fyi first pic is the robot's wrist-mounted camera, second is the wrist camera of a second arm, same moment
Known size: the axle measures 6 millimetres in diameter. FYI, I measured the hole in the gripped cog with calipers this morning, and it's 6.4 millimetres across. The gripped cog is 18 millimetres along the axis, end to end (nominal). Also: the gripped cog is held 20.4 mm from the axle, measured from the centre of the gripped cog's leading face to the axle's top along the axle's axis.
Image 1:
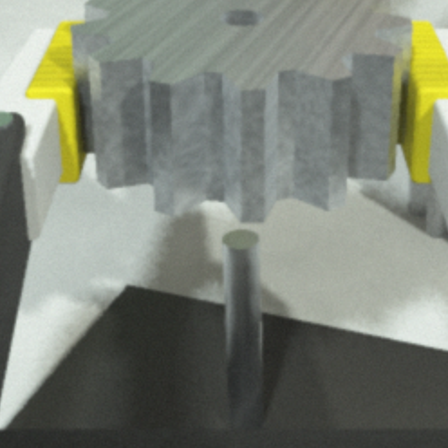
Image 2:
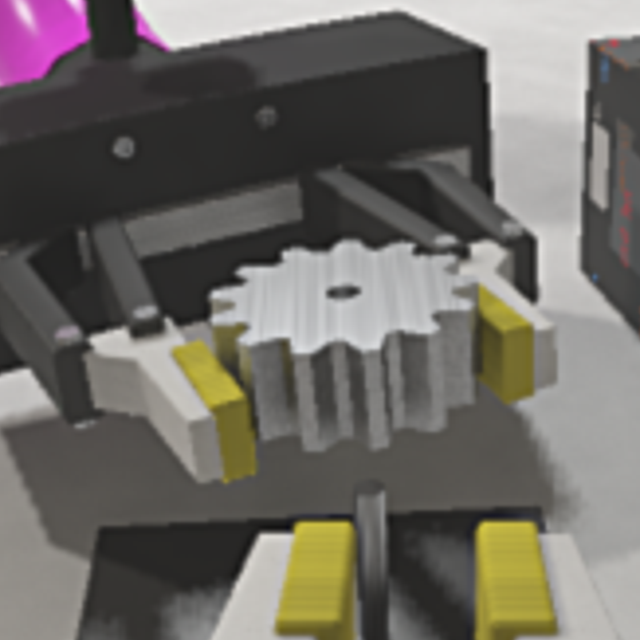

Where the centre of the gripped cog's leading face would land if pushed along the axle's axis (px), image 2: [356, 477]
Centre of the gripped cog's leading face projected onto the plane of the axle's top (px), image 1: [245, 253]
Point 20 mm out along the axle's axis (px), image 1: [237, 124]
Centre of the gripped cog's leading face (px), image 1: [242, 133]
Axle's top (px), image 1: [240, 239]
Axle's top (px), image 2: [368, 488]
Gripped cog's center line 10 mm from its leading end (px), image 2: [347, 335]
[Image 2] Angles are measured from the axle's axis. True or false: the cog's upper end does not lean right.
true
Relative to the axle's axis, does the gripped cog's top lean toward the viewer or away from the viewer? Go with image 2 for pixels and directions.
Away
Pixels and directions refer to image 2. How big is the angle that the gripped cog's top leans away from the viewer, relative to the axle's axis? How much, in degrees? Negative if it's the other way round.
+2
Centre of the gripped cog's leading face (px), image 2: [351, 384]
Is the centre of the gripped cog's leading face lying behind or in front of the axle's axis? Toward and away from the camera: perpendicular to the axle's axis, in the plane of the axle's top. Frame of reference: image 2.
Behind
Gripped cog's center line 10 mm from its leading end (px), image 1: [241, 72]
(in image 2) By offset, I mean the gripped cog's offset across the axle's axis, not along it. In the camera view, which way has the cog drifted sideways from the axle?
To the left
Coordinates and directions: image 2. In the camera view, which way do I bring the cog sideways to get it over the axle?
To the right
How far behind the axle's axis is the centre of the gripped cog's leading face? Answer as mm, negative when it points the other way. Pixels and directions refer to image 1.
-4
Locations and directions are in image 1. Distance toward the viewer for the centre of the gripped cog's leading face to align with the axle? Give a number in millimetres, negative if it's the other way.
-4
